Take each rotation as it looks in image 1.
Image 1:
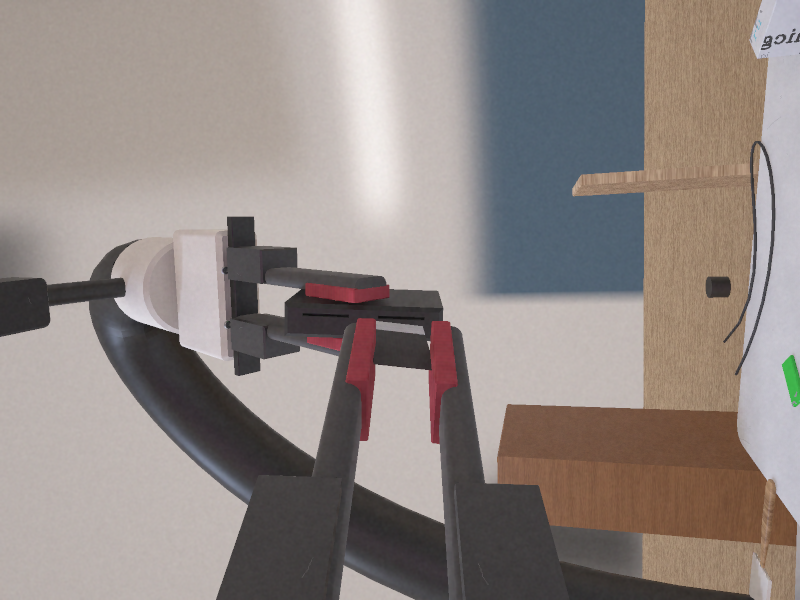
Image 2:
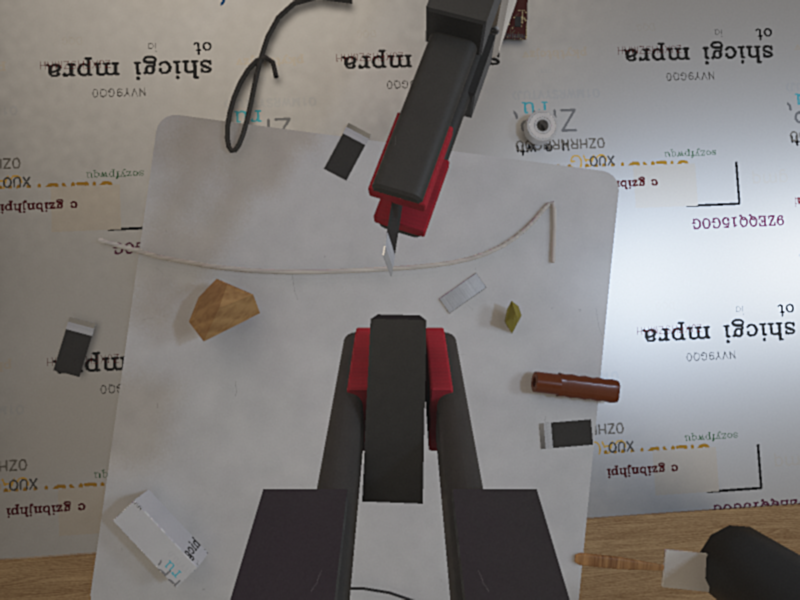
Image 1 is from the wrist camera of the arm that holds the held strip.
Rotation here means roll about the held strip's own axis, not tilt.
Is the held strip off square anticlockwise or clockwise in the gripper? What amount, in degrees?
Clockwise, 6 deg

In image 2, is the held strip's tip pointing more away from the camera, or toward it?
Toward

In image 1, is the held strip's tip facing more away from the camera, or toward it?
Away
